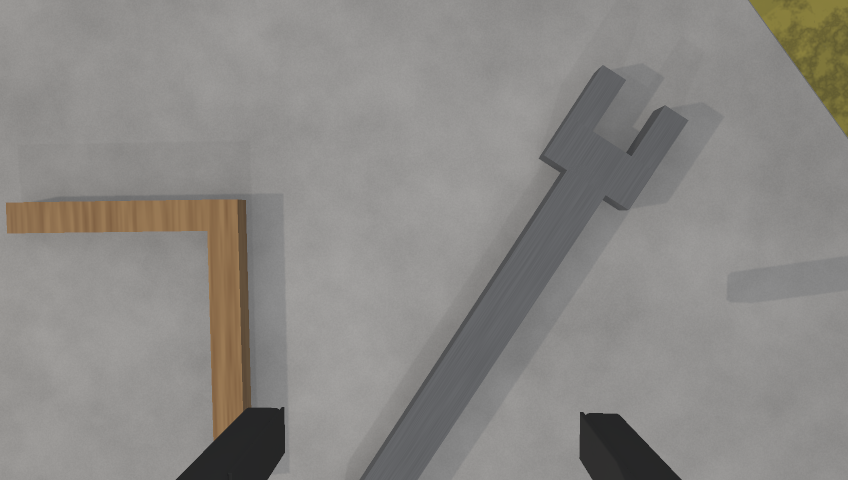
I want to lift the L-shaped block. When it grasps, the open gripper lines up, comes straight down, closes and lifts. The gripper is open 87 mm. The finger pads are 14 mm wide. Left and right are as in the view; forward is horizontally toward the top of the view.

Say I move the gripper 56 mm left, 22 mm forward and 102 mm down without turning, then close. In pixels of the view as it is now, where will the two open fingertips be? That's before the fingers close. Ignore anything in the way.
(231, 300) and (406, 303)

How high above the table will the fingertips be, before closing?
5 mm

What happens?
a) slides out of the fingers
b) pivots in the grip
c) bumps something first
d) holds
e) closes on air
c

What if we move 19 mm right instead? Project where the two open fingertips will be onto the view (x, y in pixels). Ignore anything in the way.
(349, 430) and (646, 435)
